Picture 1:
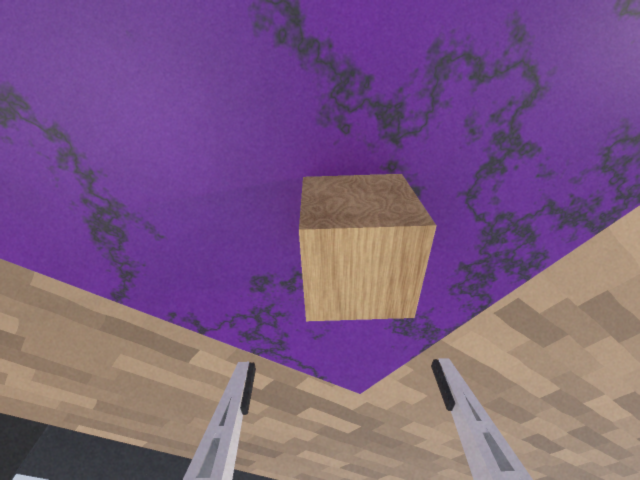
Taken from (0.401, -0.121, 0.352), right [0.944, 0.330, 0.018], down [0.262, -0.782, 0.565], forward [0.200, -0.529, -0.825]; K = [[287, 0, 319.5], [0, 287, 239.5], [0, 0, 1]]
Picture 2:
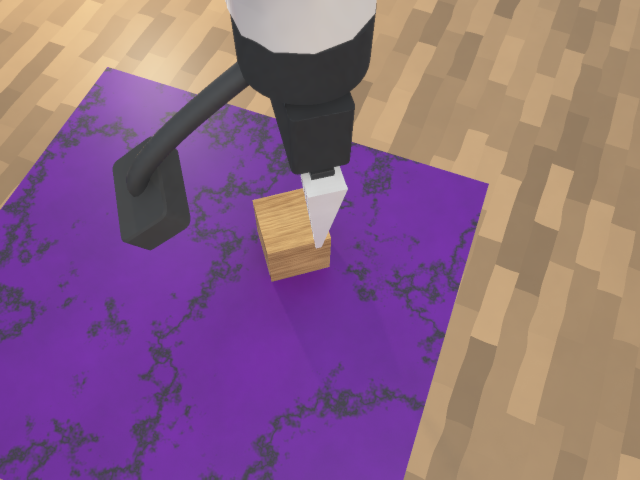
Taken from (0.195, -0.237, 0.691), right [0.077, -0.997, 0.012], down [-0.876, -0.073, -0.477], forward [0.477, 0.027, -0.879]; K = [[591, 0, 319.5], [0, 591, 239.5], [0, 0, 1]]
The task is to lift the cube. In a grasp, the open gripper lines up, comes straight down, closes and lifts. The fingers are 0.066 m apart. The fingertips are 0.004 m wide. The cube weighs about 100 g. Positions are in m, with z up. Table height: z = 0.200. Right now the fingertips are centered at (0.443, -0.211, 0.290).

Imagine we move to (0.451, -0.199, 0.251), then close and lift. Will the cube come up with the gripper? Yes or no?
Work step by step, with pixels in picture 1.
Open fingertips: (292, 278) and (432, 276)
Their height above the table: 0.051 m
Way in: clear.
The fingers overlap it by 0.004 m from their tips.
Width at the pads: 0.054 m
Once gripped, the pads press on it head-on.
Weight: about 100 g
Center of mass: (356, 244), 0.003 m horizontally from the middle of where it's gripped
The pads can hold that.
Answer: Yes

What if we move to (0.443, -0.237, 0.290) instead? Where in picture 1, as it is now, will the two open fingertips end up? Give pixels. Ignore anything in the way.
(242, 398) and (399, 395)

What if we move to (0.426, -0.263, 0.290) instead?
(195, 420) and (339, 418)

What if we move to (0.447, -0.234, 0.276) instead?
(259, 366) and (403, 364)

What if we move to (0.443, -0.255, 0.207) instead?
(261, 289) and (357, 288)

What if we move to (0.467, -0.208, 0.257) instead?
(318, 307) and (455, 305)

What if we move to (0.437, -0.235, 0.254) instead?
(245, 324) and (373, 322)

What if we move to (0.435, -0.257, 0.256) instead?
(234, 352) and (354, 350)
